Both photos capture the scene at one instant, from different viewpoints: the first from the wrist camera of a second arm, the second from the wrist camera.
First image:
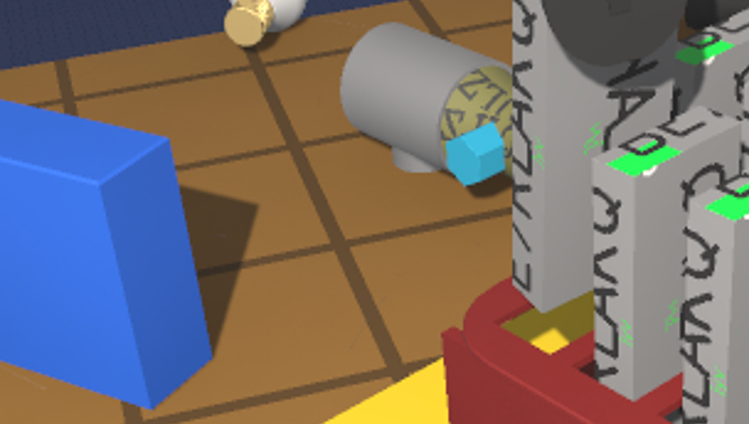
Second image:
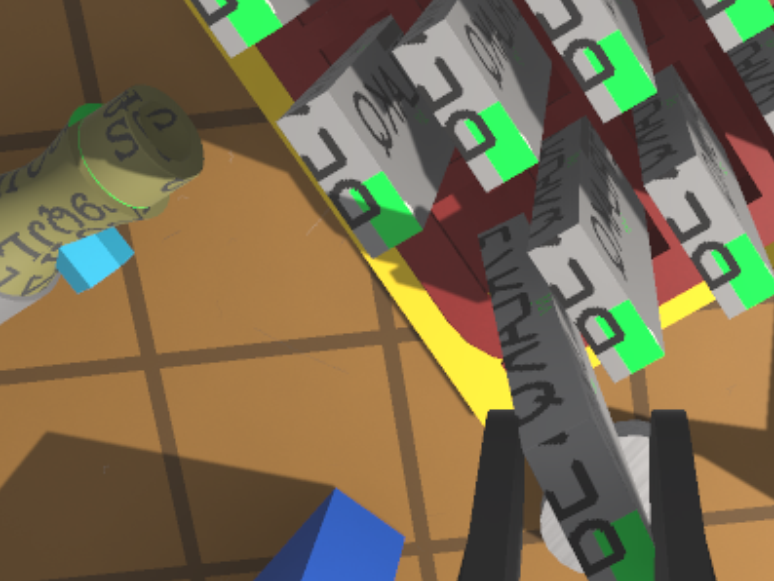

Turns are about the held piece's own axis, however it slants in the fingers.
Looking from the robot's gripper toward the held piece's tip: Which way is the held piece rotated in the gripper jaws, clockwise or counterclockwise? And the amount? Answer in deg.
counterclockwise, 23°
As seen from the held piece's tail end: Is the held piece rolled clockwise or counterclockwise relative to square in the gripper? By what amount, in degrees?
counterclockwise, 23°
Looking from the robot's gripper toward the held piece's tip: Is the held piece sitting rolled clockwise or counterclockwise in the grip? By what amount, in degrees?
counterclockwise, 23°
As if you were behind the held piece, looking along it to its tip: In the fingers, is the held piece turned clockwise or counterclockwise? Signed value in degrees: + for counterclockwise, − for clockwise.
23
